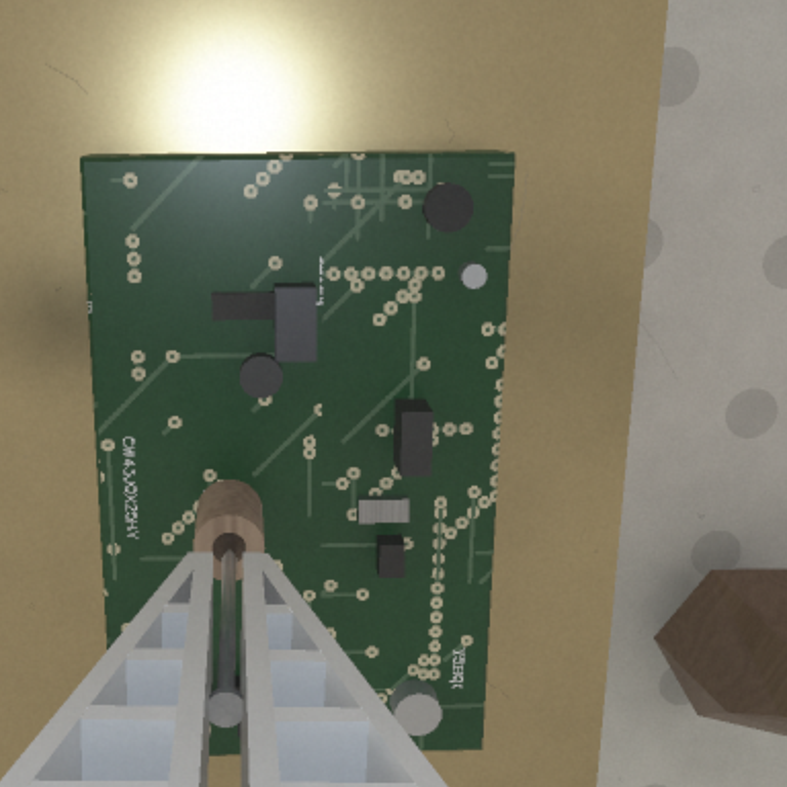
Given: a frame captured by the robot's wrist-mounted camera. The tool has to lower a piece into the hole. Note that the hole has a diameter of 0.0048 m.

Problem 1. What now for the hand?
It's lined up and straight, so guide it straight in.
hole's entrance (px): (229, 548)
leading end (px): (229, 550)
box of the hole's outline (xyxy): [212, 532, 246, 564]
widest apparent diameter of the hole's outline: 34 px
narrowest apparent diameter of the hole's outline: 31 px
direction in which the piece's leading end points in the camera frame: [-0.02, -0.29, 0.96]
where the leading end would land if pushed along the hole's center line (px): (229, 547)
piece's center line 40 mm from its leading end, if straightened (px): (227, 699)
